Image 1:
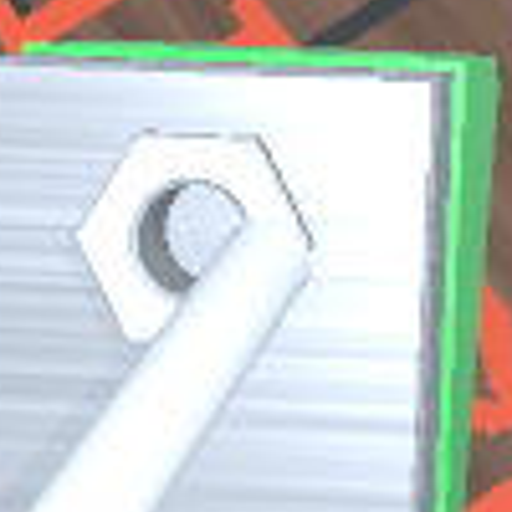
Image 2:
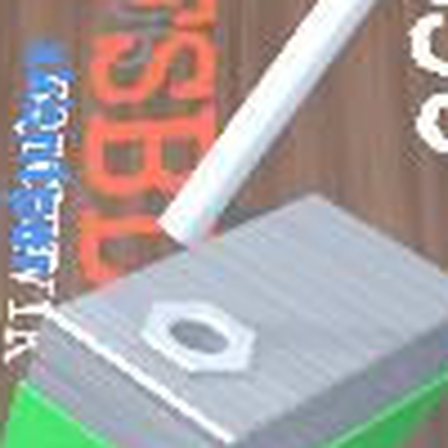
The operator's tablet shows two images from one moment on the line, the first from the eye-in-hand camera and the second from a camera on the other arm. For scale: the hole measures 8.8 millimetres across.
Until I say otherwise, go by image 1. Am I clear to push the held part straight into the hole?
Not yet. Tilt the held part's tail end 10.2° right and 22.9° up in the image, pivoting on its tip. Shift the held part 0.84 cm left. Then push it straight in.

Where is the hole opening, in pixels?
x=190, y=241

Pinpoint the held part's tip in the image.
x=267, y=258

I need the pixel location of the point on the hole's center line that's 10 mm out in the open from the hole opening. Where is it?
x=163, y=253

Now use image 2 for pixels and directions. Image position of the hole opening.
x=200, y=333

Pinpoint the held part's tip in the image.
x=177, y=233

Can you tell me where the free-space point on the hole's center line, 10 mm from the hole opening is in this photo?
x=216, y=276

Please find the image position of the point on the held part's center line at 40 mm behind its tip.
x=334, y=18

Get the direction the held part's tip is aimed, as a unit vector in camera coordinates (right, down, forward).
[-0.58, 0.81, 0.09]

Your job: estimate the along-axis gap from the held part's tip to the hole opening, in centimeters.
1.28 cm

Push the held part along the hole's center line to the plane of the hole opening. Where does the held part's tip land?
x=157, y=305

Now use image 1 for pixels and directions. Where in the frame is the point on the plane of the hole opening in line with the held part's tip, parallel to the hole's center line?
x=295, y=242
